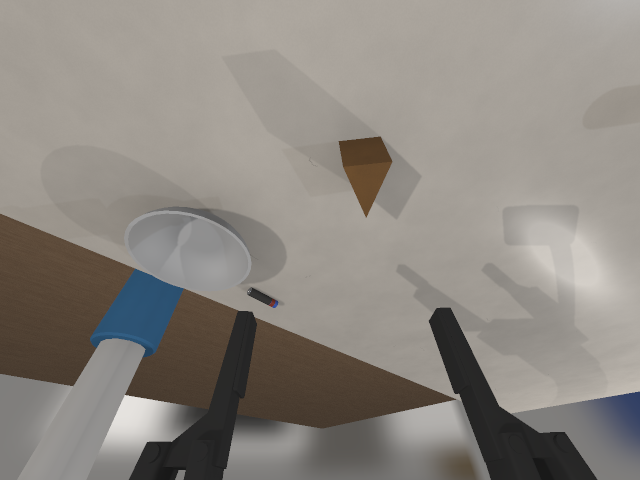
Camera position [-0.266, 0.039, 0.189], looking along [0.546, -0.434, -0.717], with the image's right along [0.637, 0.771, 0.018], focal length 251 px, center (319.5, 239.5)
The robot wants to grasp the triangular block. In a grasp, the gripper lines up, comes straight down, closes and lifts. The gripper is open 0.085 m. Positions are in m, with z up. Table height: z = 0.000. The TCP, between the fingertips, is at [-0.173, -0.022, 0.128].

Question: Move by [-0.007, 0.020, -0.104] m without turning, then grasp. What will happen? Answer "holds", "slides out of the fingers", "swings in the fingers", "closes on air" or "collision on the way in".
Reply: holds

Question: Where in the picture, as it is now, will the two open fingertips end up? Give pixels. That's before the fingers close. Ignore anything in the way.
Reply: [289, 172] and [406, 170]

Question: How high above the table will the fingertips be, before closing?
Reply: 0.024 m
